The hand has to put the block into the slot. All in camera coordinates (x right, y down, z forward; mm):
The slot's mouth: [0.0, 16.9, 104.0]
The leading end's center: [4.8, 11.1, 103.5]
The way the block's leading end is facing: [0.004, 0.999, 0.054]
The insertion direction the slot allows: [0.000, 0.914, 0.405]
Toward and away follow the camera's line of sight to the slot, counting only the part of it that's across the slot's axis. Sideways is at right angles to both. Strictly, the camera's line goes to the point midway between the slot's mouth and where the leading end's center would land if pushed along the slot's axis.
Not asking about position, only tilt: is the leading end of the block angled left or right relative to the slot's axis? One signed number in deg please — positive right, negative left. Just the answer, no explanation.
1

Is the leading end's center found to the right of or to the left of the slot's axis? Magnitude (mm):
4.7 mm right

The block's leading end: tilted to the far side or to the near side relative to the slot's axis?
near side

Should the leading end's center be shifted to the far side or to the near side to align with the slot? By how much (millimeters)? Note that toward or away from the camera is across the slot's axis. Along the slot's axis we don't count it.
2.0 mm to the near side
